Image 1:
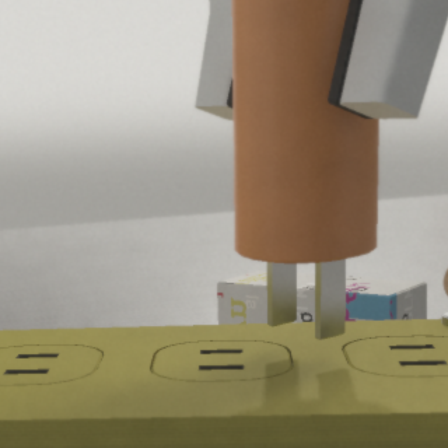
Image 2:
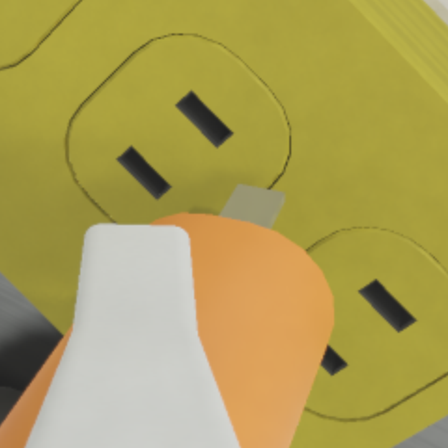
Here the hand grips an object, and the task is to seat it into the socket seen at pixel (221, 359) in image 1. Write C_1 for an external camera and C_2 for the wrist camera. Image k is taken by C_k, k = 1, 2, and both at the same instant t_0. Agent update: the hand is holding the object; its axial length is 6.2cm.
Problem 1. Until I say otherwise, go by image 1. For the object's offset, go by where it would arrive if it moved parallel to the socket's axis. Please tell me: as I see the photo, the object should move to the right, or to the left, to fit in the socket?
To the left

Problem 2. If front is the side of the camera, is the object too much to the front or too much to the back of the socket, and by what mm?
Too much to the back, 3 mm.

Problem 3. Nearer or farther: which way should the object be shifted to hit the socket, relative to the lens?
Nearer

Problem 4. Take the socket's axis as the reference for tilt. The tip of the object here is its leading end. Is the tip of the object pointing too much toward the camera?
No

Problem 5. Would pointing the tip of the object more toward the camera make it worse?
No
